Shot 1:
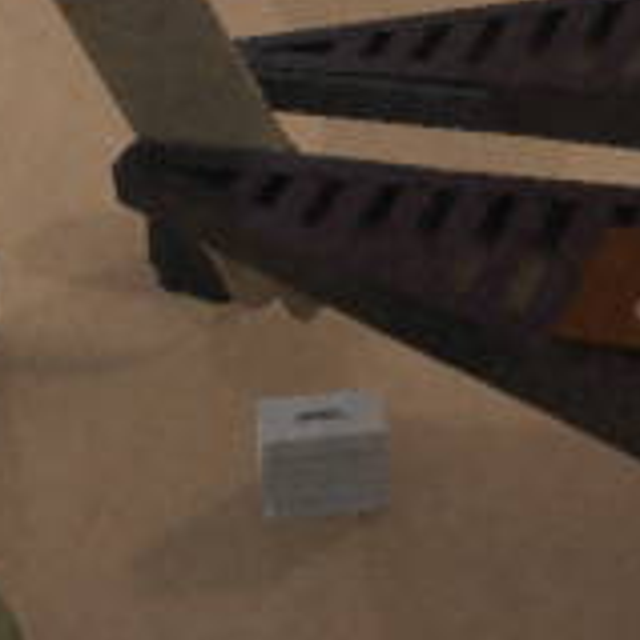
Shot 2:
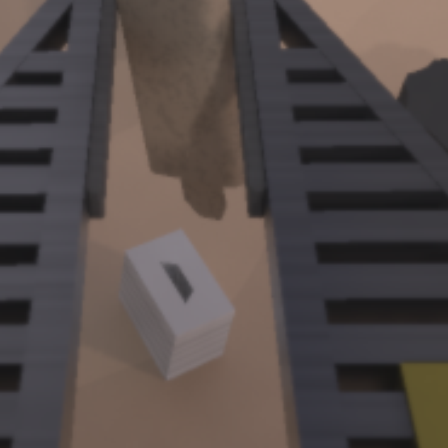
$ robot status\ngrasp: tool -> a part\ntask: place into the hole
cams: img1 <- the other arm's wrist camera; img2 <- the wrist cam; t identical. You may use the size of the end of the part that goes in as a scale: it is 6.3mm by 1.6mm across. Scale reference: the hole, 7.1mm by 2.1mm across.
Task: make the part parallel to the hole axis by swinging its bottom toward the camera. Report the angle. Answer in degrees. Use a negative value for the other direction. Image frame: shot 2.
-15
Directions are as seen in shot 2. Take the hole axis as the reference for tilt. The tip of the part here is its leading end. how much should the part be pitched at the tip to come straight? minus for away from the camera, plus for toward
-15°
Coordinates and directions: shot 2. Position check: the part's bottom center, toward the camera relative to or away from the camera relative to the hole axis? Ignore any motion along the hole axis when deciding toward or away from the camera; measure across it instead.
Away
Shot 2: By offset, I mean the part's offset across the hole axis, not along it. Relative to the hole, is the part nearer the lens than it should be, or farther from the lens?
Farther
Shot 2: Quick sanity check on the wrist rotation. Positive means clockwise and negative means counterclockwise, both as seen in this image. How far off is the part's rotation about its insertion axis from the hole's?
-29°
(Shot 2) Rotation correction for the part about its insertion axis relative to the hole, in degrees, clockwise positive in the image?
+29
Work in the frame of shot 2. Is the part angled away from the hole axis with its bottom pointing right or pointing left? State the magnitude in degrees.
Right, 20°
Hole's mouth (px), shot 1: [320, 415]
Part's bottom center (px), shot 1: [315, 312]
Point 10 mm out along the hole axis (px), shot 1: [318, 341]
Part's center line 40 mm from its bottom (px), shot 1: [154, 39]
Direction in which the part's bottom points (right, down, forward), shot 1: [0.44, 0.71, 0.55]
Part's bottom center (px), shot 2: [211, 216]
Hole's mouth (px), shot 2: [178, 279]
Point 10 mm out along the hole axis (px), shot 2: [188, 234]
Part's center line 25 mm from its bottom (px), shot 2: [179, 40]
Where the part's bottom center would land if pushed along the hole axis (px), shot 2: [198, 272]
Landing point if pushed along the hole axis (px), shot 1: [318, 400]
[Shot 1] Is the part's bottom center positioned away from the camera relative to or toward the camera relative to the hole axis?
Away
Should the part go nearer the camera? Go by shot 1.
Yes
